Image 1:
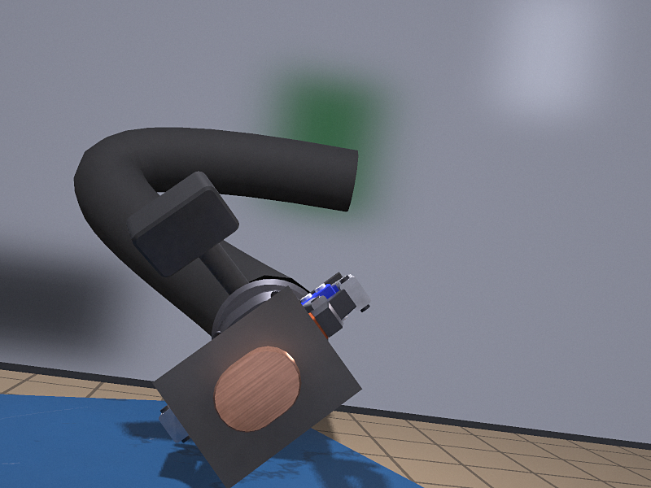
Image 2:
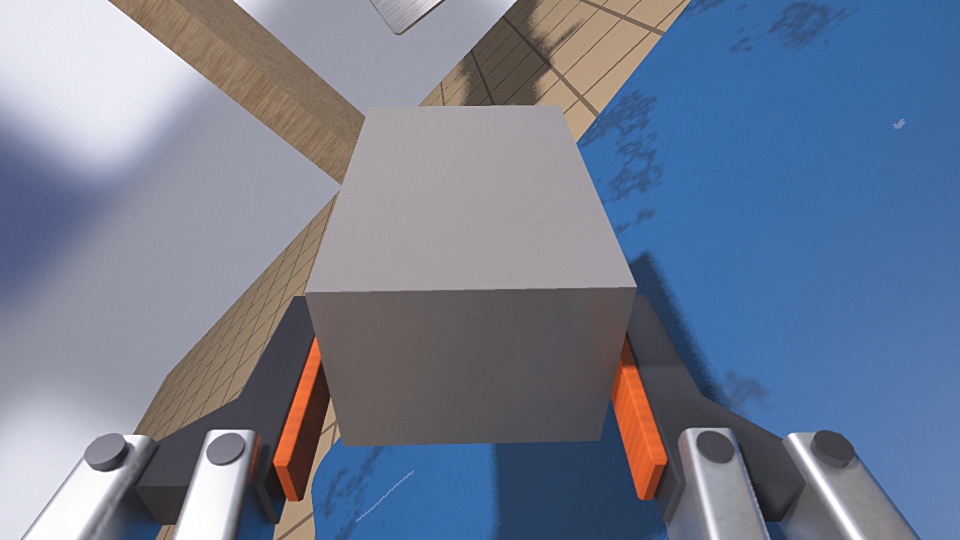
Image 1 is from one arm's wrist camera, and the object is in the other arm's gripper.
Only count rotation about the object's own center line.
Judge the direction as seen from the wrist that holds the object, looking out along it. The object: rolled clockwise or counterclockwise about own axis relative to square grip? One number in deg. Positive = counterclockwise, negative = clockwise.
0
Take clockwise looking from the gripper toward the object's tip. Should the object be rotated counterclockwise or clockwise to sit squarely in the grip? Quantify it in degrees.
0°
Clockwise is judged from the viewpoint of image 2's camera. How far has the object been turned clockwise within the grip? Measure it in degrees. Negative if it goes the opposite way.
0
